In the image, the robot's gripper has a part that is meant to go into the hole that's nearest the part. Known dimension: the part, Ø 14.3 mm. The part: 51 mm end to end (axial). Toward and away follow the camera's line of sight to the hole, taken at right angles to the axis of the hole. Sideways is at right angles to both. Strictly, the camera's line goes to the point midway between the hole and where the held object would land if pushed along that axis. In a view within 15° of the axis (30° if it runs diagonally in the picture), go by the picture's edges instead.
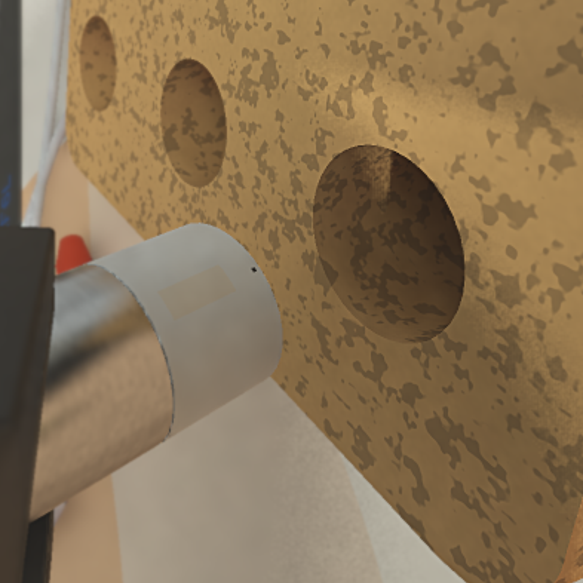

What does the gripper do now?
Swing the part's tail end 10.8° toward the top of the picture and 9.3° away from the viewer, pivoting on its tip. Shift the part 2.4 mm toward the top of the picture and 7.9 mm toward the viewer. Then guide it straight in.
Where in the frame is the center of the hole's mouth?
[378, 241]
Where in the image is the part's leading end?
[220, 300]
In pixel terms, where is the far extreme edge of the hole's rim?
[318, 254]
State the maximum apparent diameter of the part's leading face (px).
173
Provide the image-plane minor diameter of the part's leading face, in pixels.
99
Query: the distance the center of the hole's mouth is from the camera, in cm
6.5 cm
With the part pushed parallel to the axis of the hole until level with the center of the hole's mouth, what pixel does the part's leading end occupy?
[328, 279]
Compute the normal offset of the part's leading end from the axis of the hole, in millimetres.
8.3
